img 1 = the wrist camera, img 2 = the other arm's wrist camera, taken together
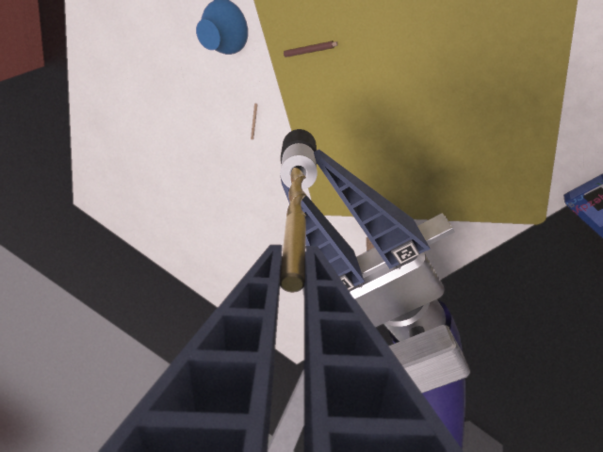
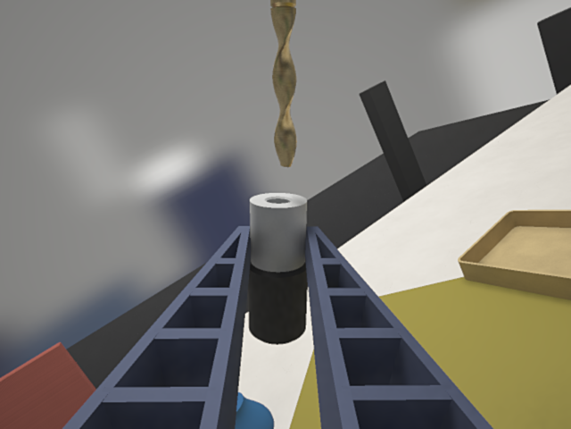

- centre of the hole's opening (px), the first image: x=298, y=173
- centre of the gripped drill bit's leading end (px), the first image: x=298, y=173
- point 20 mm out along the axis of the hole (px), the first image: x=298, y=186
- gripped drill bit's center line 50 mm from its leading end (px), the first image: x=296, y=215
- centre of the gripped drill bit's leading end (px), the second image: x=285, y=165
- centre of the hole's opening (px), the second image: x=278, y=199
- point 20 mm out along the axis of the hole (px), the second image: x=278, y=148
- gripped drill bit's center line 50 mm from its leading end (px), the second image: x=283, y=21
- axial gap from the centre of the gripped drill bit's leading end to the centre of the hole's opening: 12.9 mm
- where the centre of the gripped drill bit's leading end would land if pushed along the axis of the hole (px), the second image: x=285, y=197
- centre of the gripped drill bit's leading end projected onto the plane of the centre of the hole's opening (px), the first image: x=298, y=165
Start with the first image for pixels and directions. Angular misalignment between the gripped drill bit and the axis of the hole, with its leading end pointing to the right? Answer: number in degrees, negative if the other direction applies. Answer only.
+1
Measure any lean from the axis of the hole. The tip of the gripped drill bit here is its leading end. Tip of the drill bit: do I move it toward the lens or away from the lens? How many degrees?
Away from the lens, 2°
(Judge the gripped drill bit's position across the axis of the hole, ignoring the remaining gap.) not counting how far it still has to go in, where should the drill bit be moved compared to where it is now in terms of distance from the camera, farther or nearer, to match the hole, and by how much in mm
farther, 4.9 mm
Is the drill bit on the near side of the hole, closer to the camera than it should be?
Yes
